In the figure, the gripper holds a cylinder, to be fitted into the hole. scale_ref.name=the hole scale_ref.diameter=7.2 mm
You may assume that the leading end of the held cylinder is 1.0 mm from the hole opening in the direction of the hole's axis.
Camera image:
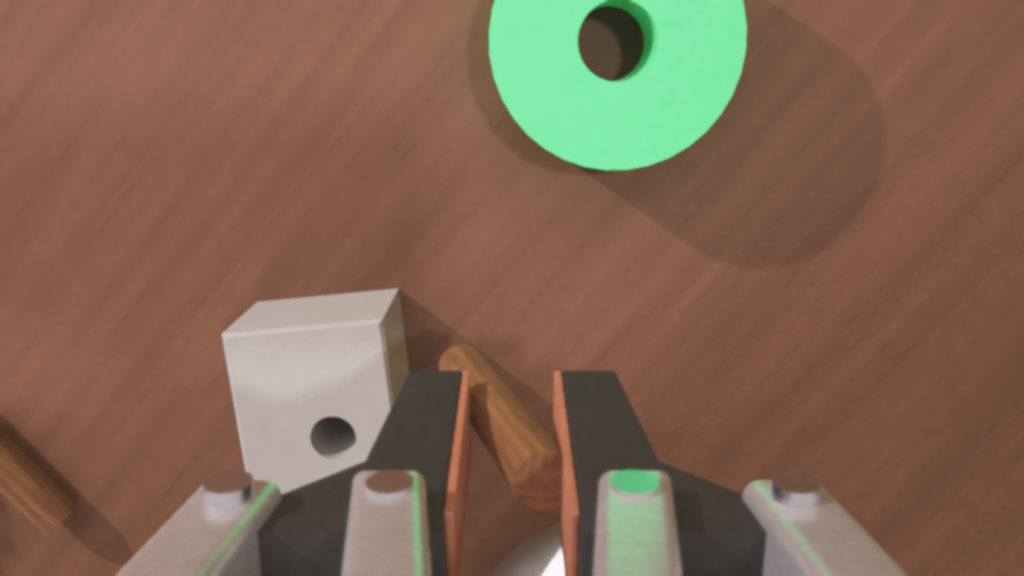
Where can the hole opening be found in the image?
[333, 437]

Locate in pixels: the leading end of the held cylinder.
[460, 365]

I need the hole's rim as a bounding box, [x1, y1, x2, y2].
[310, 416, 356, 459]

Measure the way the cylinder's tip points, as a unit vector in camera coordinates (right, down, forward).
[-0.26, -0.21, 0.94]

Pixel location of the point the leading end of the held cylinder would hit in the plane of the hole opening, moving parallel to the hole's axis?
[461, 363]

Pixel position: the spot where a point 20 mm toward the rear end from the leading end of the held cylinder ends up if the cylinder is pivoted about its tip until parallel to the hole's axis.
[452, 412]

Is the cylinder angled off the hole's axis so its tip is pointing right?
no

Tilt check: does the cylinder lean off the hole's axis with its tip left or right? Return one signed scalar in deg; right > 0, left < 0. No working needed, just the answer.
-13.8

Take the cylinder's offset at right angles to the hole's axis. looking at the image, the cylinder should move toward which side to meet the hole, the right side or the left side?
the left side

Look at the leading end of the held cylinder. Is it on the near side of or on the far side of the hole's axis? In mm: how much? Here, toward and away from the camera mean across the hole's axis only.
18 mm to the near side

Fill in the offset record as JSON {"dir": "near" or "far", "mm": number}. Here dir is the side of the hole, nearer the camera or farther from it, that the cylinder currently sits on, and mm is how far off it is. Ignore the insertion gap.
{"dir": "near", "mm": 18}

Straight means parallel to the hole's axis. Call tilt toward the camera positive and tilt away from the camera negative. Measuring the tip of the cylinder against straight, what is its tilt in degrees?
-5.7°
